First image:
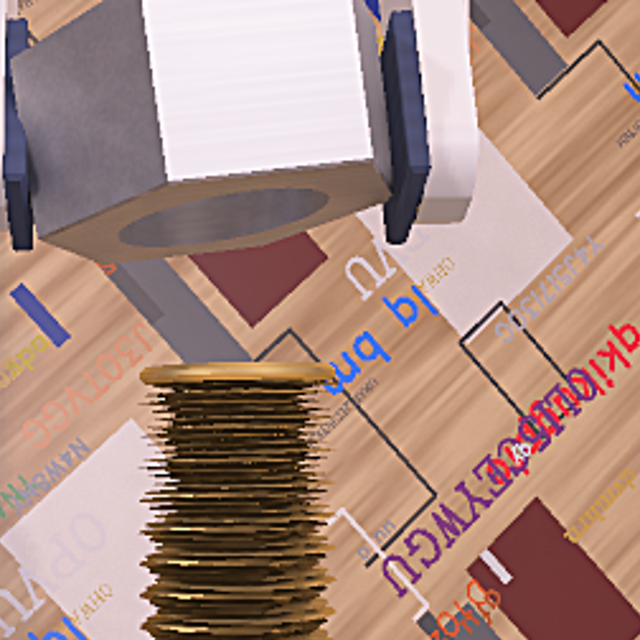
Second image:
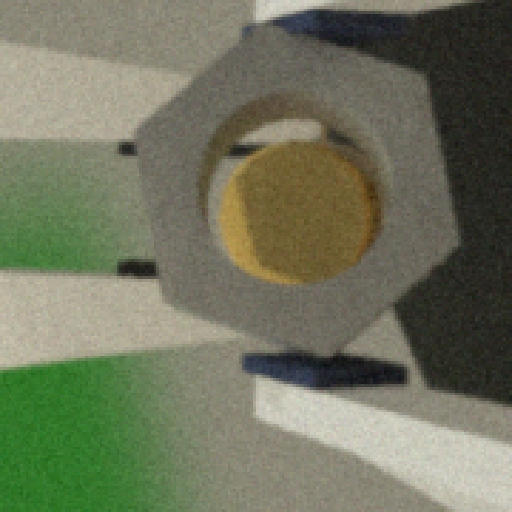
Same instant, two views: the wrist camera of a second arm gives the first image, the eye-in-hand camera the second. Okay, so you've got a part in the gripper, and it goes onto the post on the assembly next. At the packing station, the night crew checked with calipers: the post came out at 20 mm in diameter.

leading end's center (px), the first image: (222, 219)
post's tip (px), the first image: (236, 366)
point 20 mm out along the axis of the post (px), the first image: (236, 155)
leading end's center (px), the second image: (296, 207)
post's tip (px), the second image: (294, 216)
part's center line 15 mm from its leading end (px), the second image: (295, 189)
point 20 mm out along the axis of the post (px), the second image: (282, 218)
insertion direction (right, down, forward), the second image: [0.08, 0.00, 1.00]
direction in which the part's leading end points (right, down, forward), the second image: [0.01, 0.14, 0.99]
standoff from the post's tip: 14.2 mm
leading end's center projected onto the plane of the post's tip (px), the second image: (304, 207)
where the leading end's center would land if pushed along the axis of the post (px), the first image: (222, 367)
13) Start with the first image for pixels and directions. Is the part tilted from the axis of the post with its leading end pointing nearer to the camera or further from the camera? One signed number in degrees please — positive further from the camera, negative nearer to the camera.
-3
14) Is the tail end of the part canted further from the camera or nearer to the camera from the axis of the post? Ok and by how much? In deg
further, 3 degrees
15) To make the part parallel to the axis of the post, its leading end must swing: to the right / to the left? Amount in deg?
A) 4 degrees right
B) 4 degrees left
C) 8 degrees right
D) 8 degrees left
D
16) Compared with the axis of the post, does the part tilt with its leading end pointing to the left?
no
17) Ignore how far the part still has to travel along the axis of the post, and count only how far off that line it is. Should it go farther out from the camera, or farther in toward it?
Farther in toward the camera, 1.1 mm.
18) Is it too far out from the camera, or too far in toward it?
Too far out from the camera, 1.1 mm.
